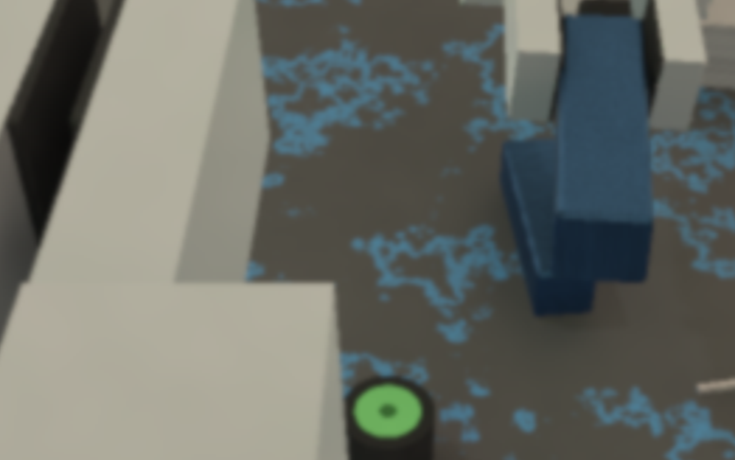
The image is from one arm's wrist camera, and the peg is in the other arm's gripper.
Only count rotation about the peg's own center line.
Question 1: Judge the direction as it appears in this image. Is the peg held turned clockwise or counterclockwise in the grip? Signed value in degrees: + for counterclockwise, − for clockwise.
4
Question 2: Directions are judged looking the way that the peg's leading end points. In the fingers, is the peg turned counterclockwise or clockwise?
clockwise
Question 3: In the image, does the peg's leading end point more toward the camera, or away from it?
toward
